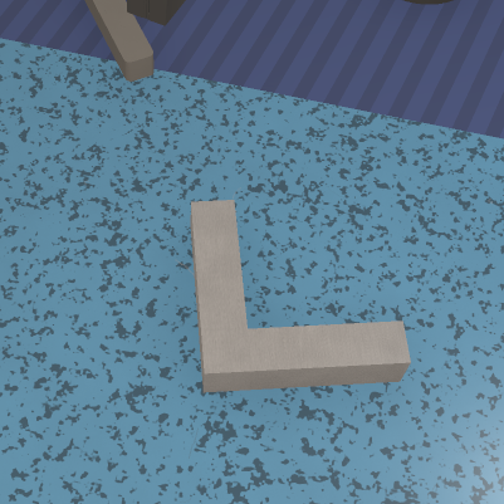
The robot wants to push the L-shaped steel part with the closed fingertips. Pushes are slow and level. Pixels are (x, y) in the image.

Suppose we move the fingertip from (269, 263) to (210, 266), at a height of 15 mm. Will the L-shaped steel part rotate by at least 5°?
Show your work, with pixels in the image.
In the image, it goes mostly left.
The center of mass is at (264, 320).
The push's line passes above the center of mass.
Pushing left, above the center of mass, turns it counterclockwise.
Answer: Yes.
